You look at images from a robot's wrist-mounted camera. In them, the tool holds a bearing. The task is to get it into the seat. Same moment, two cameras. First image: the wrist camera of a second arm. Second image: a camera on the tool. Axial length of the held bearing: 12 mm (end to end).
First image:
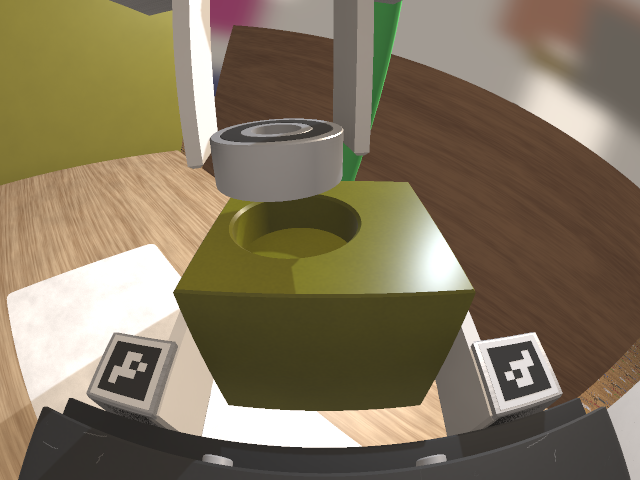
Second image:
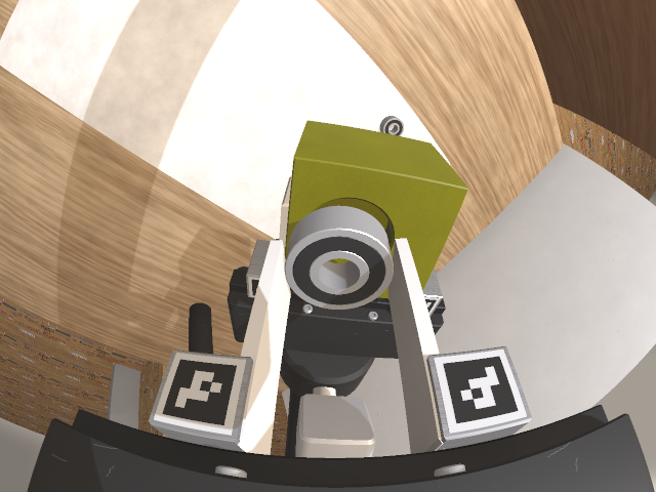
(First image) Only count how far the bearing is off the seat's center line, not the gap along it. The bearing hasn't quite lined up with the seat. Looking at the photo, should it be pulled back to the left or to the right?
It should be pulled back to the right.

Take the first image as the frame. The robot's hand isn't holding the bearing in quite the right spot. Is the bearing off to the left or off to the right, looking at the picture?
It's off to the left.

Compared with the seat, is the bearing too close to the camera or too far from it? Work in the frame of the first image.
Too far
